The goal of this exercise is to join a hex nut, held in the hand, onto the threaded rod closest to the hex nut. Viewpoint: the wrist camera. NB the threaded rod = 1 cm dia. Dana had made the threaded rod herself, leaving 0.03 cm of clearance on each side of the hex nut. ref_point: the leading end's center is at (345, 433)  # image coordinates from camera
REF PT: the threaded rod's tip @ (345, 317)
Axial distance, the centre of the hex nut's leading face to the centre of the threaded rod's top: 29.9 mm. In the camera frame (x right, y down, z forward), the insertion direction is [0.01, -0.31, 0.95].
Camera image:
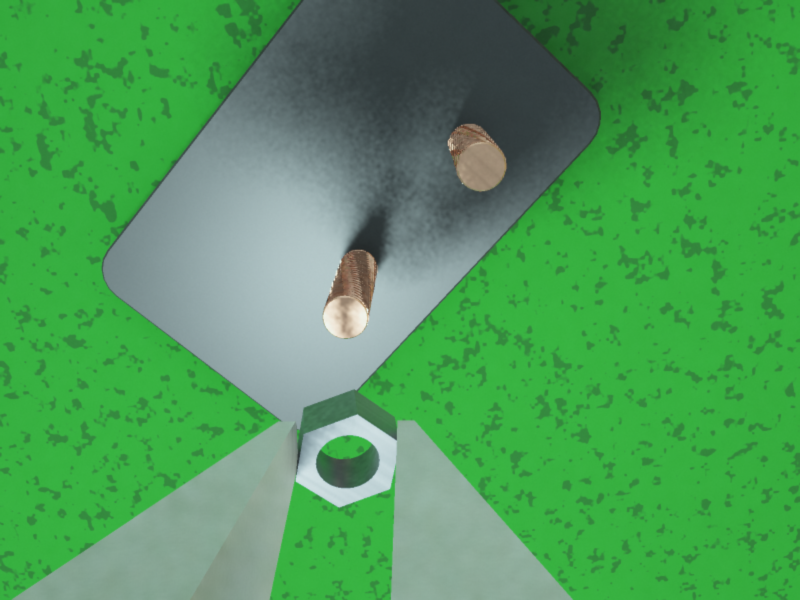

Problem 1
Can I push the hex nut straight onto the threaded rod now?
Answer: No. Tilt the hex nut's tail end 9 degrees to the left and 3 degrees toward the viewer, pivoting on its leading end. Shift the hex nut 5 mm to the left and 10 mm toward the viewer. Then push it straight on.

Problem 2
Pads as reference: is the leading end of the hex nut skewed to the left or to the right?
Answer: Left

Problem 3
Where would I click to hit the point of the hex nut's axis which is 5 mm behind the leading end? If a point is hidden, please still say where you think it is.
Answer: (346, 450)

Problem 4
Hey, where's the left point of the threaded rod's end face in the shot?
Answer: (322, 313)

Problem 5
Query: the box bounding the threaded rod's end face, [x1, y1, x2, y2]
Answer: [322, 296, 368, 339]

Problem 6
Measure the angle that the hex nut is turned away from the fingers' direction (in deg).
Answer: 12 degrees

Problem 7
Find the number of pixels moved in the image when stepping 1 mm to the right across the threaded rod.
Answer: 4.8

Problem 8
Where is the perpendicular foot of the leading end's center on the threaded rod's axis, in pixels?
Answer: (329, 376)

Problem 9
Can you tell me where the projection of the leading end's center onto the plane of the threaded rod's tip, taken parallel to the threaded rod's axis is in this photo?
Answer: (357, 366)
